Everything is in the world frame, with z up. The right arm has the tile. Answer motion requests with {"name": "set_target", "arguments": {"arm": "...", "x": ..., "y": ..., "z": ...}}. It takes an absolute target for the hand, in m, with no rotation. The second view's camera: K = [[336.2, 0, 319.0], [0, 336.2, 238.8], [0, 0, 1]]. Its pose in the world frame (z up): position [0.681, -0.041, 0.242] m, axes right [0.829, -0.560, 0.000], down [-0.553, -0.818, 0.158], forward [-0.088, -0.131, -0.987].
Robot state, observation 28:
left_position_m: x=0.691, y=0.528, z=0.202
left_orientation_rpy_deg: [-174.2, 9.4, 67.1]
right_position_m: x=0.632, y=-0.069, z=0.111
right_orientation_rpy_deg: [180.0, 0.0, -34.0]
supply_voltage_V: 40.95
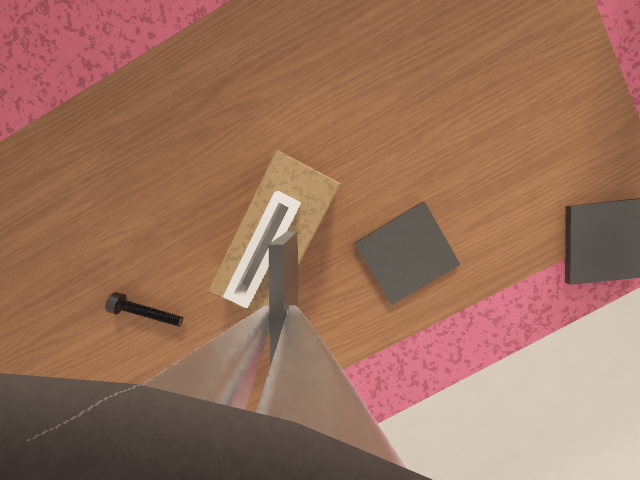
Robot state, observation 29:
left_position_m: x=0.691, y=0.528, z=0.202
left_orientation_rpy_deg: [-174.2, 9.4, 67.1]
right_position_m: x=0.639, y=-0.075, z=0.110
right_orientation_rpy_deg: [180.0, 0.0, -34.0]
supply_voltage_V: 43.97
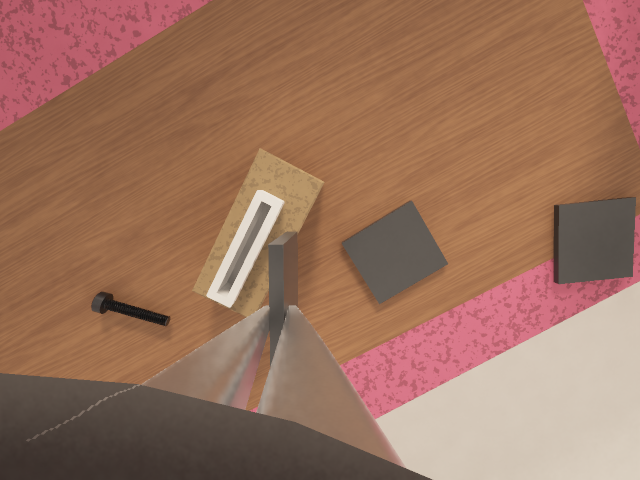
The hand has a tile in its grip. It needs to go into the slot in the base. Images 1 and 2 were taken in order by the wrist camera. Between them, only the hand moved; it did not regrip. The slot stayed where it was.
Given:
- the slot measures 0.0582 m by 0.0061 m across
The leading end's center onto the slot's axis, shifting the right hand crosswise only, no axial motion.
{"name": "set_target", "arguments": {"arm": "right", "x": 0.625, "y": -0.046, "z": 0.110}}
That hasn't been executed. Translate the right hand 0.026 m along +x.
{"name": "set_target", "arguments": {"arm": "right", "x": 0.665, "y": -0.075, "z": 0.110}}
